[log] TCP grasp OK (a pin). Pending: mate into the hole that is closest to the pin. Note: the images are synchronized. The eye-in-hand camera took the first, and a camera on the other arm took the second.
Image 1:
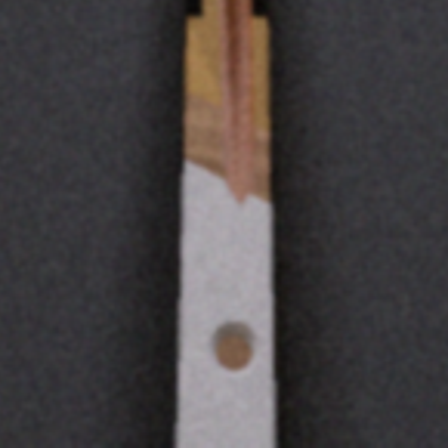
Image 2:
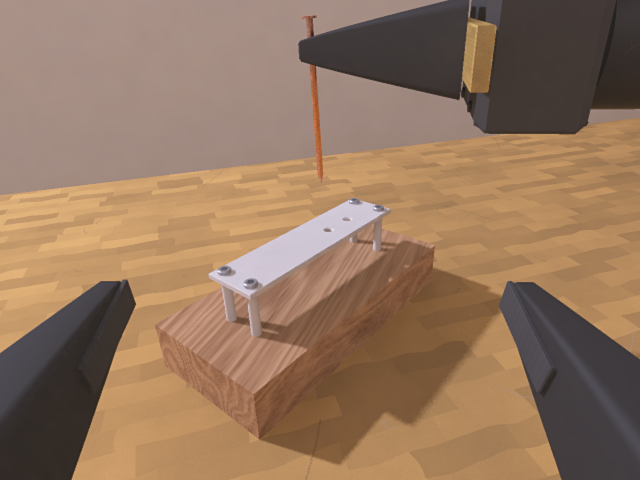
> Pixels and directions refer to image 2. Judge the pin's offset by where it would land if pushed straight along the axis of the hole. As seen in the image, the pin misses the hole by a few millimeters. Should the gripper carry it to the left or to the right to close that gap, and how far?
To the right, 3.5 mm
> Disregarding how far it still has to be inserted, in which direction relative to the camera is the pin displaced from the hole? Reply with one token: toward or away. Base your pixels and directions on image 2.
away
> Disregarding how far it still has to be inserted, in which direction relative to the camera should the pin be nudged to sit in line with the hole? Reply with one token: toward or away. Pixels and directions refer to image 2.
toward
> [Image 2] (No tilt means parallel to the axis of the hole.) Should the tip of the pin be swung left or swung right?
It should be swung left.
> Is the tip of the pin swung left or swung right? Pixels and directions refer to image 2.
It's swung right.
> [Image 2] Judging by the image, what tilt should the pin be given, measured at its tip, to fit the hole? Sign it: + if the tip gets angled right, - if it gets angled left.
-2°
